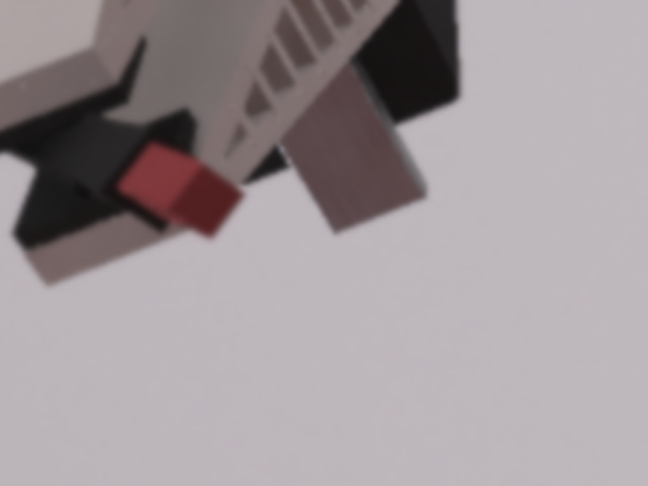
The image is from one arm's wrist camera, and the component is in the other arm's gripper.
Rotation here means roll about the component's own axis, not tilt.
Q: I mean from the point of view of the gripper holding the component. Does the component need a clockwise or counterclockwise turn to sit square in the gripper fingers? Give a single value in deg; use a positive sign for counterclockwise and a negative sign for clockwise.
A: 20
